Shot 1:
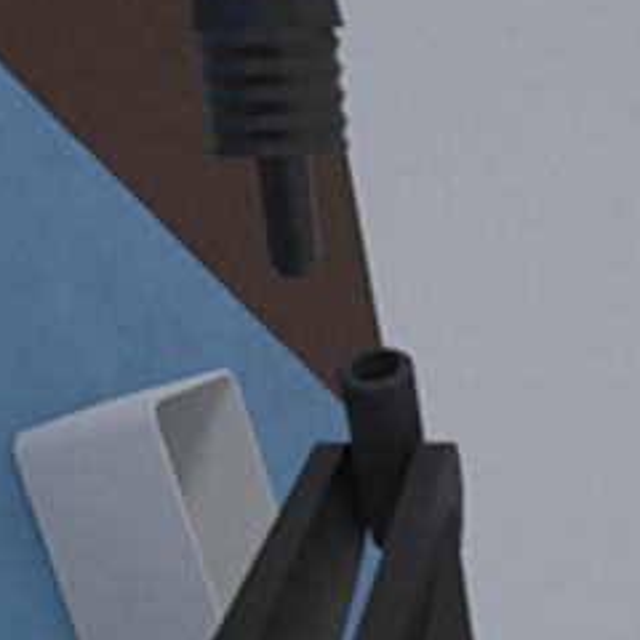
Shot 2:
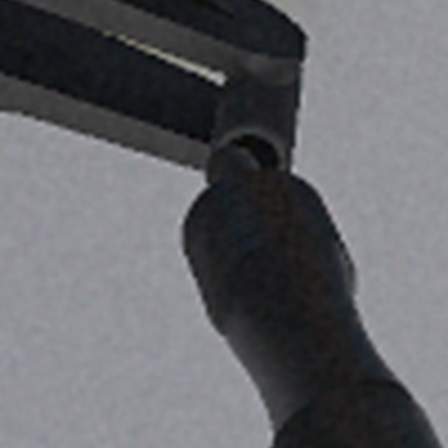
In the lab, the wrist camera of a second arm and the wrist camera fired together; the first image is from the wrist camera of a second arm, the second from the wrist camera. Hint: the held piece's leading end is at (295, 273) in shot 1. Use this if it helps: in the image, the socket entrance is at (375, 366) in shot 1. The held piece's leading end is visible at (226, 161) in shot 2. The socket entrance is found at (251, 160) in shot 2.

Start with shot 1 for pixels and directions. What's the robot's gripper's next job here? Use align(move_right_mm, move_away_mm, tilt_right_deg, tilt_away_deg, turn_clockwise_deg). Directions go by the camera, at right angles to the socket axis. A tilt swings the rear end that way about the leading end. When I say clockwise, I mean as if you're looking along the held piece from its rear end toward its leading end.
align(5.7, 1.4, -5, -17, 0)
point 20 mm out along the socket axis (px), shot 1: (344, 188)
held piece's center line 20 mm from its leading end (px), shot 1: (269, 49)
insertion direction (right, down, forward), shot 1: [0.02, 0.82, 0.57]
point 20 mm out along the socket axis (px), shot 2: (234, 257)
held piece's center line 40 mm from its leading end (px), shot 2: (346, 441)
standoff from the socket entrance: 13 mm
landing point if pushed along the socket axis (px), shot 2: (237, 103)
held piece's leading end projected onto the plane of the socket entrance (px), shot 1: (320, 384)
